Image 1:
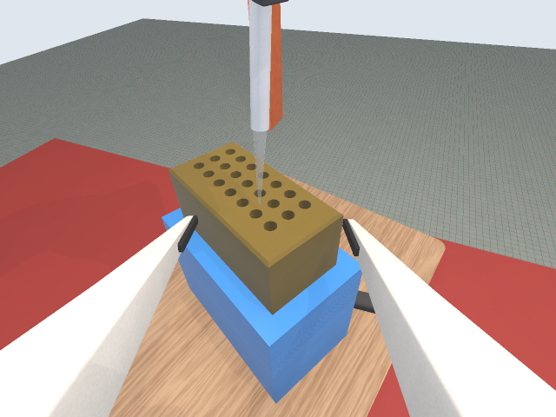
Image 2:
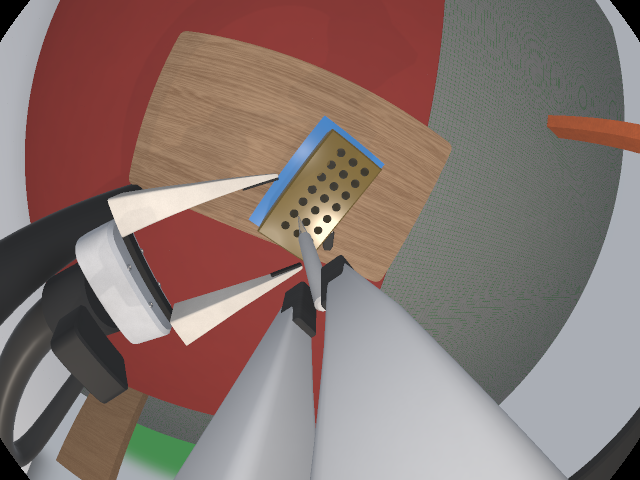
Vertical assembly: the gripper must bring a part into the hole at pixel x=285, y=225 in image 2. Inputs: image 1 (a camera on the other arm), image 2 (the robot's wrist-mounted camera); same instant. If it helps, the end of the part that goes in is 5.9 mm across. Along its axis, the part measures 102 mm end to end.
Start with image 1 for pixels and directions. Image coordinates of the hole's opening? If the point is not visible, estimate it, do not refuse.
[270, 226]
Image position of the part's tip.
[259, 203]
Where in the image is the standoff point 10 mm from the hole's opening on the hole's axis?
[269, 211]
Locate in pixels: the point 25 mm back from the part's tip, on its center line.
[259, 159]
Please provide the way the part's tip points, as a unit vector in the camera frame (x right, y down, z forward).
[-0.04, 0.80, 0.60]
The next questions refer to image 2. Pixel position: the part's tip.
[298, 216]
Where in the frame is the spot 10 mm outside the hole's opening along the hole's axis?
[284, 229]
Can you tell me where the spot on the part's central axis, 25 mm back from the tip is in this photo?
[302, 228]
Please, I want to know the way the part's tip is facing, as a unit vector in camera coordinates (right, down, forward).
[-0.18, -0.41, 0.89]
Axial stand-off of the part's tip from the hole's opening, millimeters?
5 mm
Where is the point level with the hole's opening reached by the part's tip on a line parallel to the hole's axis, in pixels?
[298, 215]
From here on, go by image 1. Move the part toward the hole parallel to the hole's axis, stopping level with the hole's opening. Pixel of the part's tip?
[260, 209]
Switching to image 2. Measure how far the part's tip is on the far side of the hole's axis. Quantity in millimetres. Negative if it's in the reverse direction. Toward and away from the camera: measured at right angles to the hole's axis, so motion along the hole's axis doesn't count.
-10
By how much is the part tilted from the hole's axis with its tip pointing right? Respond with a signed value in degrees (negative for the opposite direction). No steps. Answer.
-7
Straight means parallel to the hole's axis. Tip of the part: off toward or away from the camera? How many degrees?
Toward, 2°
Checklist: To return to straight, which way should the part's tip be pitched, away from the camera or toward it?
The tip should be pitched 2° away from the camera.
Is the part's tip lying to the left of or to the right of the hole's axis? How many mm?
9 mm right
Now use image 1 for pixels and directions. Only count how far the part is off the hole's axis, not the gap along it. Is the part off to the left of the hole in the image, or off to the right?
It's off to the left.
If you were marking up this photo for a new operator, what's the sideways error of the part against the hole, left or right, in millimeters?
Left, 4 mm
